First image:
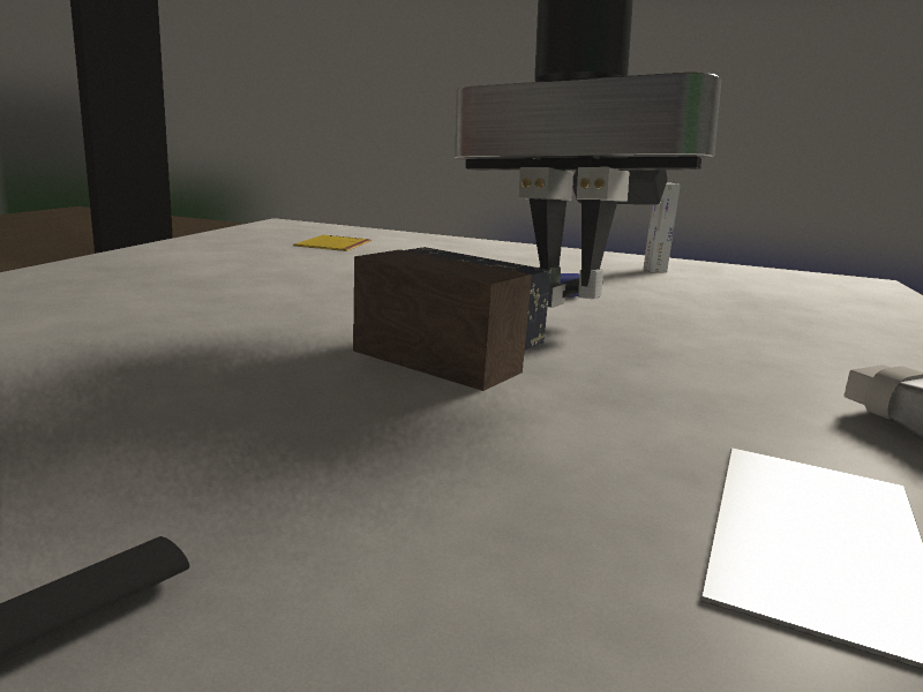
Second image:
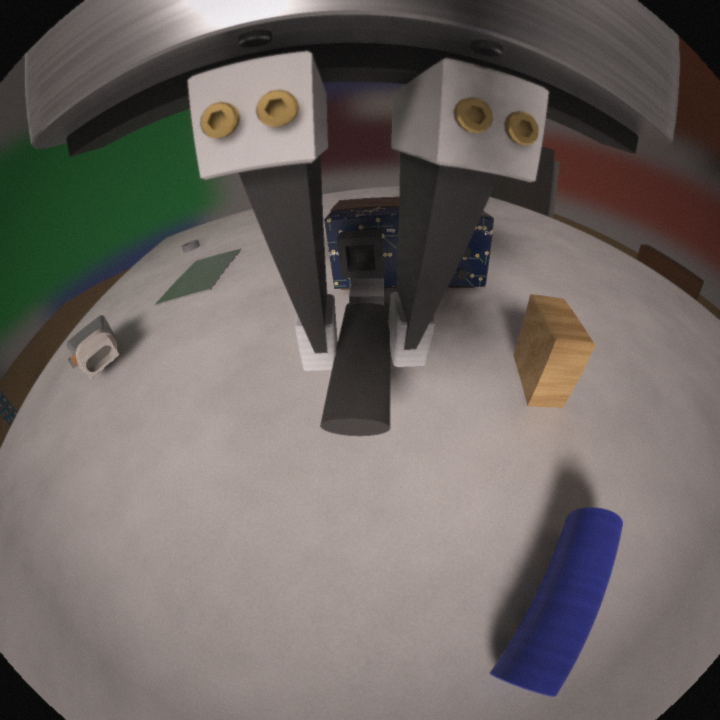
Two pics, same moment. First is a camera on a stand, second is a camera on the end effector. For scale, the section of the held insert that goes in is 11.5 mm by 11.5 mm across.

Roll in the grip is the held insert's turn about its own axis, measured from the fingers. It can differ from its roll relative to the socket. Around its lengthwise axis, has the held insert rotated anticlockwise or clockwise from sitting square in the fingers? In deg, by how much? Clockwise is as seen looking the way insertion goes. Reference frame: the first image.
anticlockwise, 3 deg
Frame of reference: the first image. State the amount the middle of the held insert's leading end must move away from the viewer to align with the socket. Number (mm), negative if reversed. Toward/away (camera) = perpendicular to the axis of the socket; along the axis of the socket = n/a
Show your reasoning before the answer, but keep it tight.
The first image: tip at [543, 296], socket at [532, 292]
The second image: tip at [369, 291], socket at [360, 258]
Let g be the gap along the axis, d the offset away from the first image's camera, and s the offset downward in the first image
s ≈ 3.9 mm
In the first image it looks 4.9 mm out along the axis: 0.51 g - 0.86 d + 0.01 s = 4.9
In the second image it looks 5.7 mm across the axis (right is positive): 0.99 d - 0.17 s = 5.7
Solving: g = 20.4 mm, d = 6.4 mm
Final answer: -6.4
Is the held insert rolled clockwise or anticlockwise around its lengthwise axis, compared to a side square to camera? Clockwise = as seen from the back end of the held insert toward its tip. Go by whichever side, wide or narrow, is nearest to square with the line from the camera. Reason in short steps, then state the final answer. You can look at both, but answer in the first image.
Across its tip, its midline runs from [542, 305] to [544, 286]
Square to the camera, that would run from [546, 305] to [540, 286]
So it's rolled about 24° anticlockwise
Final answer: anticlockwise
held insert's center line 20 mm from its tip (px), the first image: [560, 291]
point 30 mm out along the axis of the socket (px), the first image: [559, 284]
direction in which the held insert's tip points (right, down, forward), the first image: [-0.58, 0.21, -0.79]
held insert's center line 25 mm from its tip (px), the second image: [365, 328]
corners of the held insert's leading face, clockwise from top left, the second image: [353, 278], [383, 278], [383, 303], [355, 303]
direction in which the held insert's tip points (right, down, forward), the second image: [0.07, -0.67, 0.74]
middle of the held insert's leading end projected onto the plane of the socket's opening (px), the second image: [371, 270]
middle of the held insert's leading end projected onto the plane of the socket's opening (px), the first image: [524, 302]
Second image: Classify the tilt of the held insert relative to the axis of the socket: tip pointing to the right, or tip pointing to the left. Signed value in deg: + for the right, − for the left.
0
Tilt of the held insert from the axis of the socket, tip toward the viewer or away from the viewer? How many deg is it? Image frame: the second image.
0 deg
